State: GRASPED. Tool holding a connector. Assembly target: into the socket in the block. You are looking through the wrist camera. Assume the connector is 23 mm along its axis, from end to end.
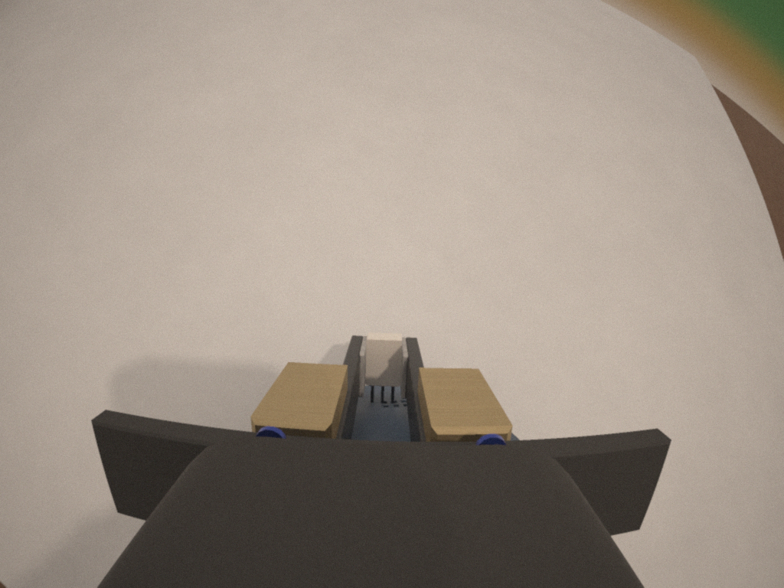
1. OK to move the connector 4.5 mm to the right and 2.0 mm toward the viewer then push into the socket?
Not yet. Tilt the connector's tail end 2 degrees away from the viewer, pivoting on its tip. Twist it 11 degrees anticlockwise, as seen from its tail end. Then make that move, and guide it straight in.
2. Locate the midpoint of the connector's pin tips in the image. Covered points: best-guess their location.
x=382, y=400
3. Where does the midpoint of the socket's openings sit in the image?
x=395, y=403
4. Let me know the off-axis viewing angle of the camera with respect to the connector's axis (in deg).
66
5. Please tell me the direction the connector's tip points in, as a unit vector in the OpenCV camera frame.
[-0.04, 0.98, 0.17]
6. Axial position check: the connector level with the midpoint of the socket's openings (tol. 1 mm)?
Yes
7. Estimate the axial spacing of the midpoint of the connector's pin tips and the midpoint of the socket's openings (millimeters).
0.3
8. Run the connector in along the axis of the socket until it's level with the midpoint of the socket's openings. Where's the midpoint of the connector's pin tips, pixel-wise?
x=382, y=401
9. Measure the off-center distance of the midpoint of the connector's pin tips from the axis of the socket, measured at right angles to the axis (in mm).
4.9
